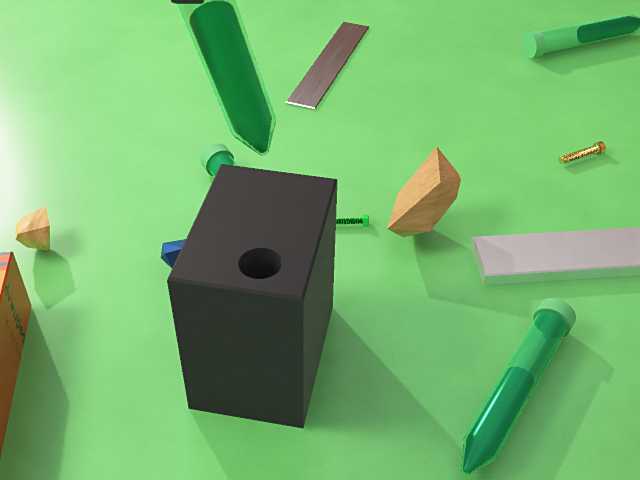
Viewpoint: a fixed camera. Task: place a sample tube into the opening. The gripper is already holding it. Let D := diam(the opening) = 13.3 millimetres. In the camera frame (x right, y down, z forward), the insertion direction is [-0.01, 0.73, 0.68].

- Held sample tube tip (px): (263, 151)
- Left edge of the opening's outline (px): (237, 264)
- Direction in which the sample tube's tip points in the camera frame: [0.19, 0.56, 0.81]
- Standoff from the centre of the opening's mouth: 42.5 mm
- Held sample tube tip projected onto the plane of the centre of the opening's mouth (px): (268, 266)

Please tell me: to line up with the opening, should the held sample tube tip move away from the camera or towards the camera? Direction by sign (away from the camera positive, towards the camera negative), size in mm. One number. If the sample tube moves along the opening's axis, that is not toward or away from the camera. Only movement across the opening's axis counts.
1.7

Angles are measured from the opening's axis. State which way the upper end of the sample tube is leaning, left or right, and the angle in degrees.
Left, 13 degrees

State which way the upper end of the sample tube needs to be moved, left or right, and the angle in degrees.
Right, 13 degrees

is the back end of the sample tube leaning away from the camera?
no

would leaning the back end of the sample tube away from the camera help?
yes

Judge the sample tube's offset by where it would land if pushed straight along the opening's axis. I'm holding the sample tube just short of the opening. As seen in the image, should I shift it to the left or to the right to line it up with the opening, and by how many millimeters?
To the left, 2.4 mm

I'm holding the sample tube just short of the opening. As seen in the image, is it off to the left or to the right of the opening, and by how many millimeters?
To the right, 2.4 mm
